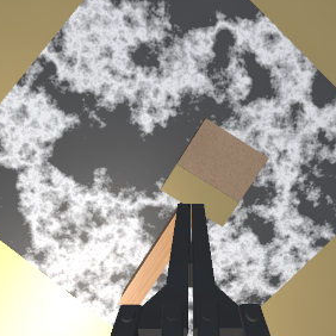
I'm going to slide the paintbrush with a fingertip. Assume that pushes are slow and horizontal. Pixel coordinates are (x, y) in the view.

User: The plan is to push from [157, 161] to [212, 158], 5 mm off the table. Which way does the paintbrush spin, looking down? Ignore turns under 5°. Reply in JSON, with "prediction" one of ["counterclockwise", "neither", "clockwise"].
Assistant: {"prediction": "clockwise"}
